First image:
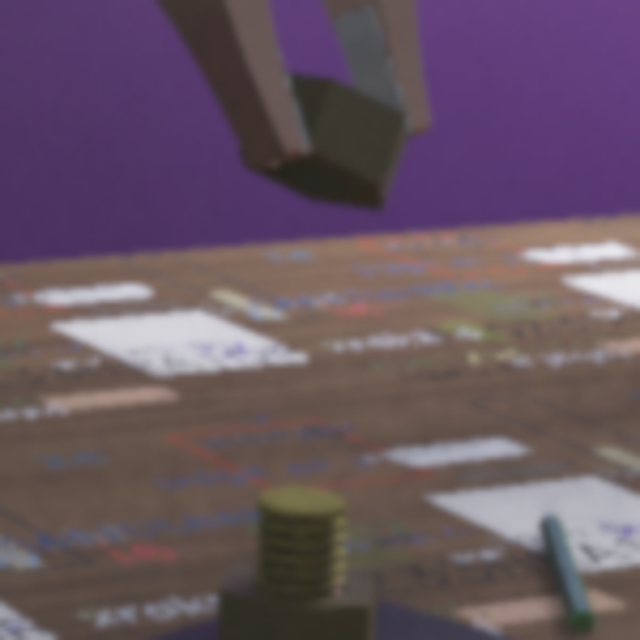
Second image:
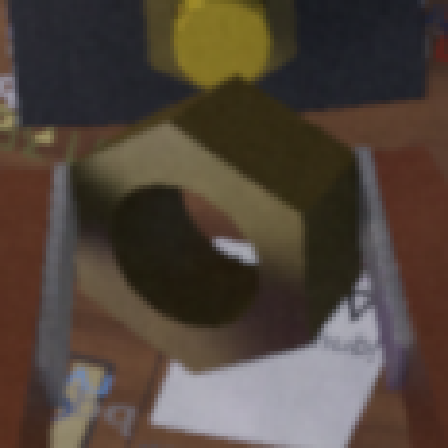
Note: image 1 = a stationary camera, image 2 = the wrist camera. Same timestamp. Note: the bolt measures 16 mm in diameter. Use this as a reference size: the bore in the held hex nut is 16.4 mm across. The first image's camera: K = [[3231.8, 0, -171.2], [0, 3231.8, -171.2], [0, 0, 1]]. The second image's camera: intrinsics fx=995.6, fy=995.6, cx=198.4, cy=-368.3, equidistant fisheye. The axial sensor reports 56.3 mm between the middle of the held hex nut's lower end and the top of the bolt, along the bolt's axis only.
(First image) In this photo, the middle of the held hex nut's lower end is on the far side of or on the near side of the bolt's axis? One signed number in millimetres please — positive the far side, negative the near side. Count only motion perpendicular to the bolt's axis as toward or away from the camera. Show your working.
The first image: leading end at (310, 177), bolt at (302, 499)
The second image: leading end at (248, 198), bolt at (223, 45)
Let g be the gap along the axis, d the offset away from the first image's camera, and s the offset to the right in the first image
s ≈ -0.8 mm
In the first image it looks 54.0 mm out along the axis: 0.96 g + 0.28 d = 54.0
In the second image it looks 0.7 mm across the axis (right is positive): -0.83 d - 0.56 s = 0.7
Solving: g = 56.3 mm, d = -0.3 mm
Answer: -0.3
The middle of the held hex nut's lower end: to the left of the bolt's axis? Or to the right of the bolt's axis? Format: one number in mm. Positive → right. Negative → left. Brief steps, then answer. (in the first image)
Leading end at (310, 177), bolt at (302, 499)
Gap along the axis ≈ 56.3 mm
Pushed straight on, it lands at (297, 499)
Its miss has a component of 4.7 px left
Scale that way ≈ 5.87 px/mm
Offset = 4.7 / 5.87 = 0.8 mm
Answer: -0.8
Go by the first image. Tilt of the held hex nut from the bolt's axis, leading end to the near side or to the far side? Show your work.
If it were straight, the held hex nut would be seen about 79° from end-on
It's seen about 106° from end-on
Its rear end leans 106 - 79 = 27° to the far side, so its leading end points to the near side
Answer: Near side
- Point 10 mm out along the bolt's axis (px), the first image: (304, 442)
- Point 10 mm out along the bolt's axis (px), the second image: (225, 64)
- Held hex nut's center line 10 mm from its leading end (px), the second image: (200, 241)
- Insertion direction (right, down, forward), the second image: [-0.01, 0.12, 0.99]
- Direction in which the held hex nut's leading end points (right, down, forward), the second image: [0.51, 0.03, 0.86]
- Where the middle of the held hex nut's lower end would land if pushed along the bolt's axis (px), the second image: (228, 47)
